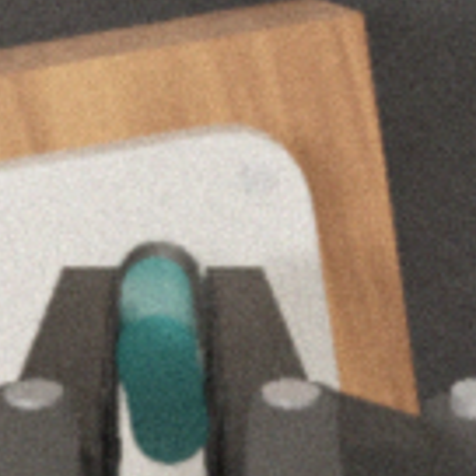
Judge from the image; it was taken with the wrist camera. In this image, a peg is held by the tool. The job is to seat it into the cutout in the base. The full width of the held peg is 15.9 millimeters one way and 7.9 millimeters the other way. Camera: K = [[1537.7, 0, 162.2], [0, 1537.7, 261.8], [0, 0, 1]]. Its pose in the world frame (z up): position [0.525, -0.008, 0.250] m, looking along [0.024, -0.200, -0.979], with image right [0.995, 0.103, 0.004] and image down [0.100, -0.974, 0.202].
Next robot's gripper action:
It's lined up and straight, so slide it straight in.
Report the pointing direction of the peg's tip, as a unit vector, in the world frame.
[0.00, 0.00, -1.00]
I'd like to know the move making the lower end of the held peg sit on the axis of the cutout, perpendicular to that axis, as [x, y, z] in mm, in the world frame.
[0.3, 0.8, 0.0]
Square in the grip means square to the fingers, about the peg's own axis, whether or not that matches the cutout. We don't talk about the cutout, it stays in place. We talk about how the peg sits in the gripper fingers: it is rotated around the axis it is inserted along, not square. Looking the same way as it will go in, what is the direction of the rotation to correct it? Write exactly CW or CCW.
CW
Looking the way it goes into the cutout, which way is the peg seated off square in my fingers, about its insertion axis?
Counterclockwise
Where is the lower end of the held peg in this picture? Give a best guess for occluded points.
(161,322)
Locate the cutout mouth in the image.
(164,315)
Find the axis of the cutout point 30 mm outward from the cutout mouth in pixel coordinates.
(166,387)
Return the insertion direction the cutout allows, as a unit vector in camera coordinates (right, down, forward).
[0.00, -0.20, 0.98]
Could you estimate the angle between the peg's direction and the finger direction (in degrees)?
6°
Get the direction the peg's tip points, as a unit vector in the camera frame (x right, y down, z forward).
[0.00, -0.20, 0.98]
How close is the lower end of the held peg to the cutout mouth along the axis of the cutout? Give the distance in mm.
Unclear from nearly end-on: roughly 0 to 4 mm. A side view would help.
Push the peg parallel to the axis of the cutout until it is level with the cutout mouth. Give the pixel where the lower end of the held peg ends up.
(161,321)
